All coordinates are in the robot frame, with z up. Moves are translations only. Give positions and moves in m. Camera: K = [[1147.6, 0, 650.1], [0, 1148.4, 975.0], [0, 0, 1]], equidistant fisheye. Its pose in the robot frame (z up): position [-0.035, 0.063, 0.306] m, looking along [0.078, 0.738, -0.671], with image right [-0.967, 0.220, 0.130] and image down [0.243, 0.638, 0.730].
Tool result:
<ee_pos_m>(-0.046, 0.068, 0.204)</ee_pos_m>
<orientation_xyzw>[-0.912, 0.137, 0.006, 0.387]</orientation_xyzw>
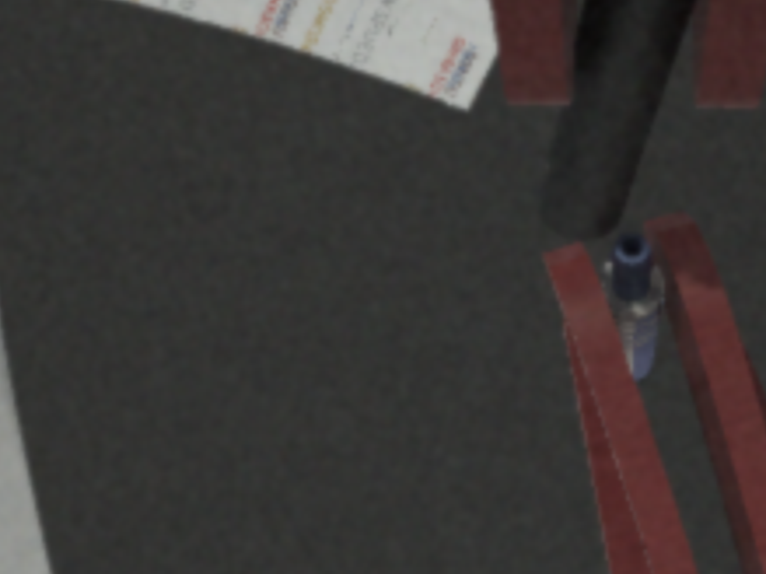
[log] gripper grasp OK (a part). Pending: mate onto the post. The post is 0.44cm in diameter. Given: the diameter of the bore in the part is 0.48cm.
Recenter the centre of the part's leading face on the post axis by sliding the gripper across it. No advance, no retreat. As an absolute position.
(-0.050, 0.072, 0.206)
